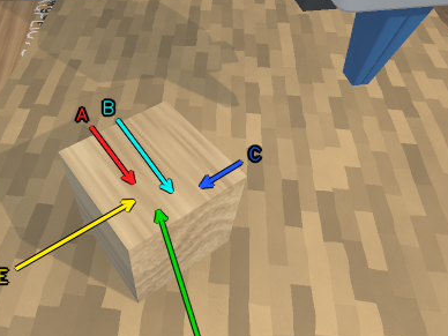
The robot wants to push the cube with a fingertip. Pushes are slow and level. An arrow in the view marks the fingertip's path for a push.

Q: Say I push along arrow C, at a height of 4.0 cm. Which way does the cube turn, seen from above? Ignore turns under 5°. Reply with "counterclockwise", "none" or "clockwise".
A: clockwise
